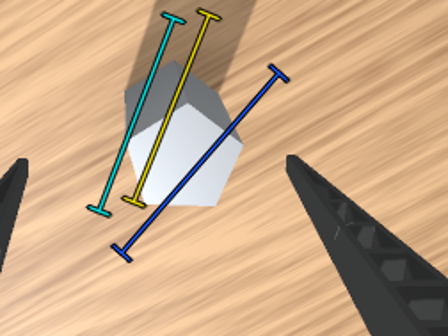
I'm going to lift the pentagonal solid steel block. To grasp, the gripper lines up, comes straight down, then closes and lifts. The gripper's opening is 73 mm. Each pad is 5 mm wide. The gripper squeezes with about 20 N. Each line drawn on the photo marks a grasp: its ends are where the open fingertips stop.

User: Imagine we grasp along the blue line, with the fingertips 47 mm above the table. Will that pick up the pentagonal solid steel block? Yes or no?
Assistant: No
